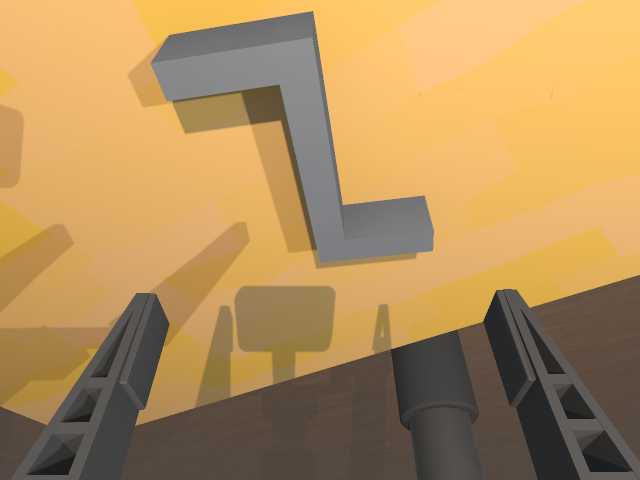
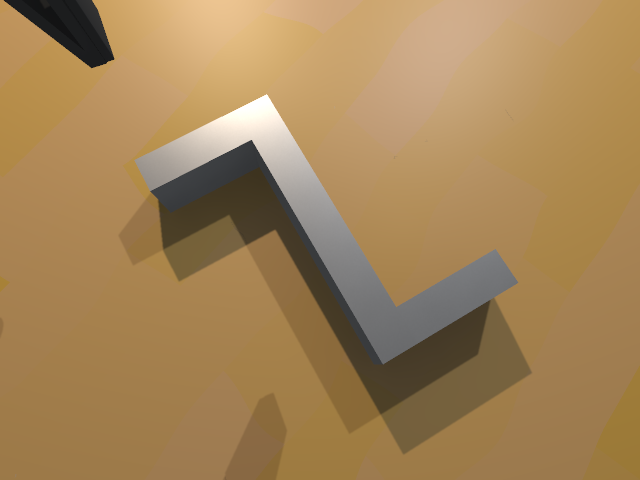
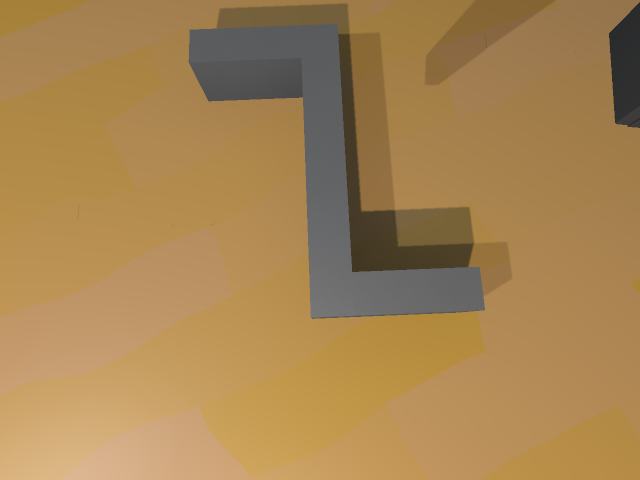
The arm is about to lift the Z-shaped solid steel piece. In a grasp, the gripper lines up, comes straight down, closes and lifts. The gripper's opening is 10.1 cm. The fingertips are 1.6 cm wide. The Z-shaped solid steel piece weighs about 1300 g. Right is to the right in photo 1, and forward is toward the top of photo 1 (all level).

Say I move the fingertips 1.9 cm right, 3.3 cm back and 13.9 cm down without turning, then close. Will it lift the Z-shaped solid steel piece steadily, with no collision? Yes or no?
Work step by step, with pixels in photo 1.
Open fingertips: (269, 150) and (440, 147)
Their height above the table: 1.1 cm
Way in: clear.
The fingers overlap it by 2.4 cm from their tips.
Width at the pads: 1.9 cm
Once gripped, the pads press on it head-on.
Weight: about 1300 g
Center of mass: (317, 156), 0.1 cm horizontally from the middle of where it's gripped
The pads can hold that.
Answer: Yes

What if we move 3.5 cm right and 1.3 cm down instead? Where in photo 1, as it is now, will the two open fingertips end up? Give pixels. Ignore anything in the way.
(278, 276) and (584, 273)

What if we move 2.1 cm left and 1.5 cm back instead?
(111, 335) and (413, 332)

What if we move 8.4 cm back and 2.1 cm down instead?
(218, 377) and (429, 376)

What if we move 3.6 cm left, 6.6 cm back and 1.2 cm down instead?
(126, 375) and (357, 373)
